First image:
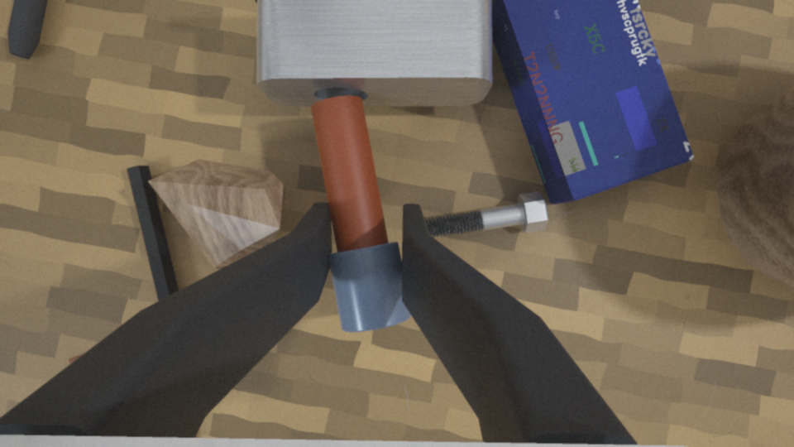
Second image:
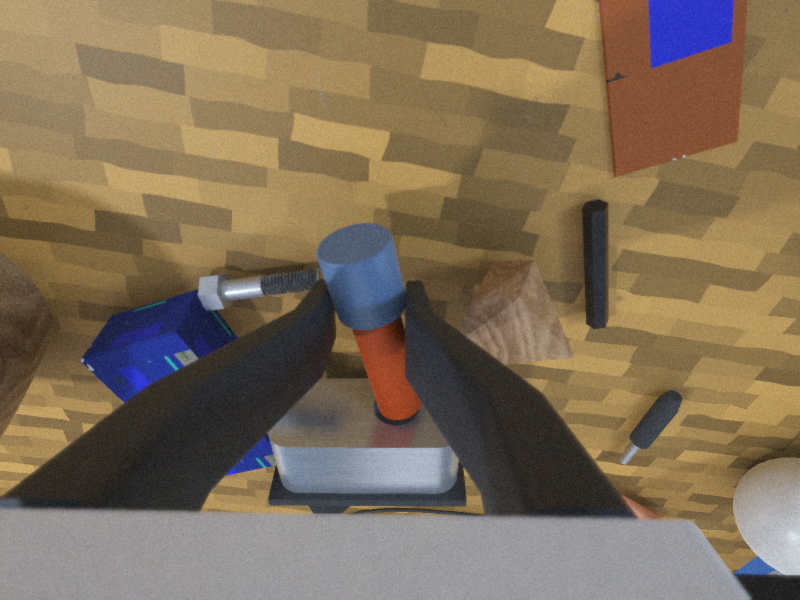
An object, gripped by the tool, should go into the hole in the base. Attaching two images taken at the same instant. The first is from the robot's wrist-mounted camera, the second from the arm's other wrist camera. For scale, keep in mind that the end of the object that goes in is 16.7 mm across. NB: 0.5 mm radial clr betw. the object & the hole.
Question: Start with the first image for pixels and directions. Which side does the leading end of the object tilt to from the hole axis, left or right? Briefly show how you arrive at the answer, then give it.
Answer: Leading end at (336, 104)
50 mm back along its center line: (364, 256)
If it were straight, that would be at (337, 259)
The difference has a component of 27.6 px right
At about 3.13 px/mm, that's 27.6 / 3.13 = 8.8 mm
Its rear end leans asin(8.8 / 50) = 10° that way, so its leading end points left
Answer: Left
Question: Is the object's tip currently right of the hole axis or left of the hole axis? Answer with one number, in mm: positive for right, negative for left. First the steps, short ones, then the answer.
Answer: Leading end at (336, 104), hole at (341, 95)
Gap along the axis ≈ 2.8 mm
Pushed straight in, it lands at (336, 95)
Its miss has a component of 4.4 px left
Scale that way ≈ 3.12 px/mm
Offset = 4.4 / 3.12 = 1.4 mm
Answer: -1.4
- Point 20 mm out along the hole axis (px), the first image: (341, 157)
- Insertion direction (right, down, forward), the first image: [0.00, -1.00, 0.02]
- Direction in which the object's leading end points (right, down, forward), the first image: [-0.18, -0.98, 0.02]
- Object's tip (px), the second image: (399, 402)
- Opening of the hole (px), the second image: (396, 406)
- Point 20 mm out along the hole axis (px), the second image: (395, 370)
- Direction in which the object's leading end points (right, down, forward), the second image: [0.19, 0.77, 0.61]
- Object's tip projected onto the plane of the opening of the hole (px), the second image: (399, 406)
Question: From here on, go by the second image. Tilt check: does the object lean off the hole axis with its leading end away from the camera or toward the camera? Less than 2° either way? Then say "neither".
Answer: neither
